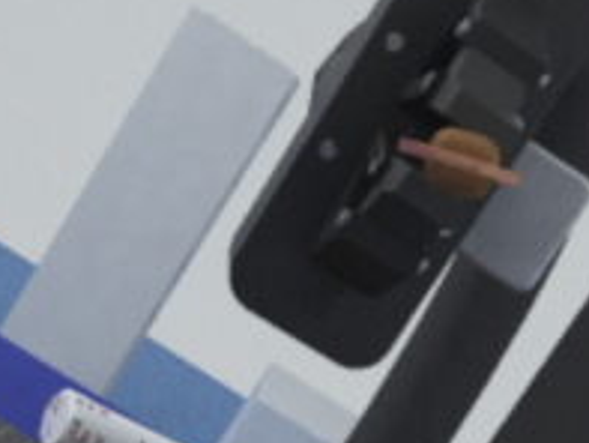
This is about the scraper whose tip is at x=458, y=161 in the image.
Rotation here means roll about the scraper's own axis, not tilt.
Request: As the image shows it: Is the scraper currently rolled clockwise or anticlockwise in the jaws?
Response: Anticlockwise

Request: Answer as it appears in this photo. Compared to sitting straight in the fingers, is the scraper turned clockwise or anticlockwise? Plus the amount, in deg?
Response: 15° anticlockwise

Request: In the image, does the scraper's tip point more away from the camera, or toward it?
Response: Toward

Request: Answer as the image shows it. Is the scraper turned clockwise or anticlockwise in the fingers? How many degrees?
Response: 15° anticlockwise
